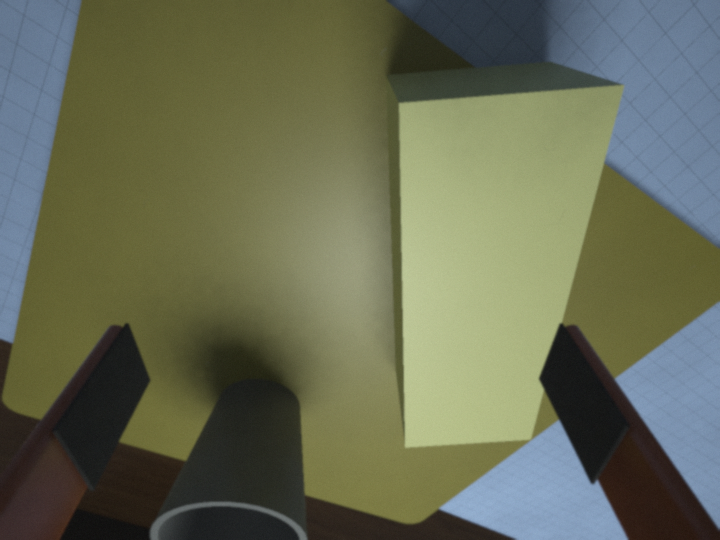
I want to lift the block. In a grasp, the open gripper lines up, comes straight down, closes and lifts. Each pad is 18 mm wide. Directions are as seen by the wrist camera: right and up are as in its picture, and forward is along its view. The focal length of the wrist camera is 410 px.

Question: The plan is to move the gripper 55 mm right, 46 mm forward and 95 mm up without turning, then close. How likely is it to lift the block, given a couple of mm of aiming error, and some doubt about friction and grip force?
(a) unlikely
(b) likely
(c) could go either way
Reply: a

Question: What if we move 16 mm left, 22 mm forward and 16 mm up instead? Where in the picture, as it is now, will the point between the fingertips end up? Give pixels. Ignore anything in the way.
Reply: [294, 281]

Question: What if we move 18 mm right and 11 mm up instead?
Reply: [422, 305]

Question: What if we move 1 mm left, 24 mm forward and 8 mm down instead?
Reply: [345, 363]
